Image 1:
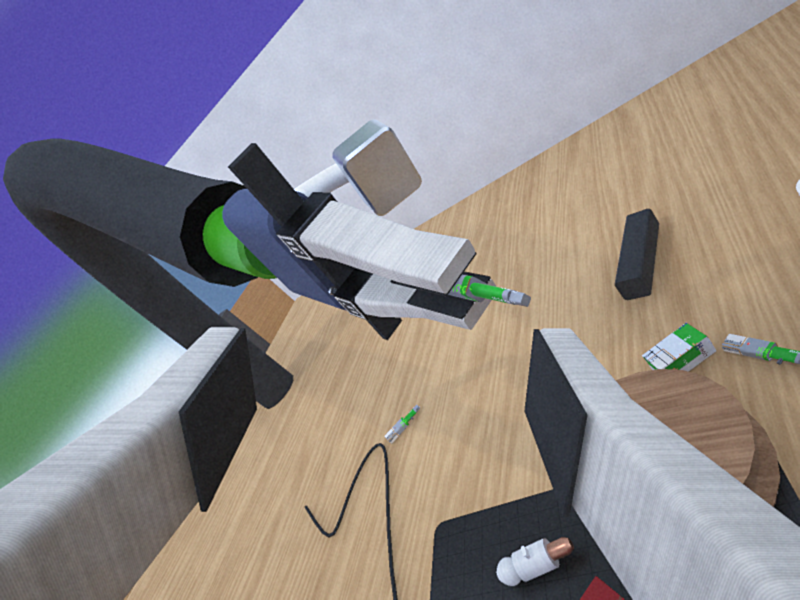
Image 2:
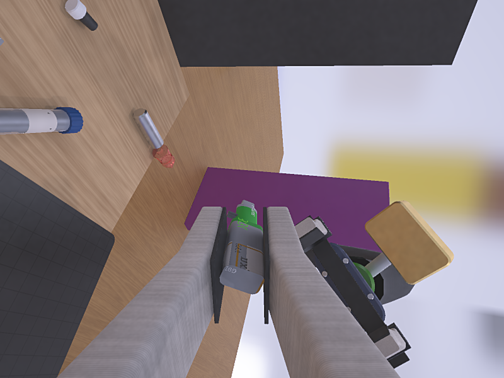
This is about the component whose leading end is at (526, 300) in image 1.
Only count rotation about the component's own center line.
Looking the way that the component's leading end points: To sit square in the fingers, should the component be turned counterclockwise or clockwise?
counterclockwise
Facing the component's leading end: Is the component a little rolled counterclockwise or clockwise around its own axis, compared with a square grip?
counterclockwise
